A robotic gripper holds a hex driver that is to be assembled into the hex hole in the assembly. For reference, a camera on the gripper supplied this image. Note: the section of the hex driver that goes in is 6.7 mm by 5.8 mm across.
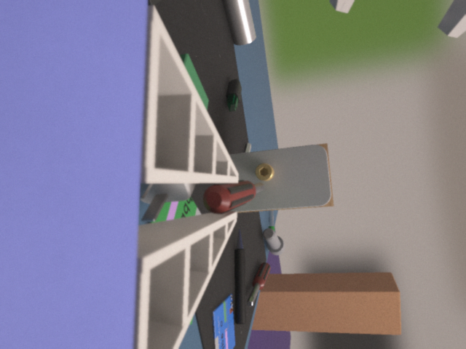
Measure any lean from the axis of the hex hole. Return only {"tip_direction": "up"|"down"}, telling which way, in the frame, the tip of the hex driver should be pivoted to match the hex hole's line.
{"tip_direction": "down"}
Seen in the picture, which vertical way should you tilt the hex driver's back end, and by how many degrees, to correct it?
Up, 4°
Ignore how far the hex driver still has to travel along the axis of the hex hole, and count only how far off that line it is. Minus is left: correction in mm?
2.1 mm
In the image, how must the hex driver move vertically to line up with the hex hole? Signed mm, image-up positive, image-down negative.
+11.7 mm
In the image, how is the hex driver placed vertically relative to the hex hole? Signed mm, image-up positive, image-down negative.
-11.7 mm
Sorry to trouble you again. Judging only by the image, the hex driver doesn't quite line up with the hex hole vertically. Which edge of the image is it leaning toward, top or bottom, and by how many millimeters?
Bottom, 11.7 mm
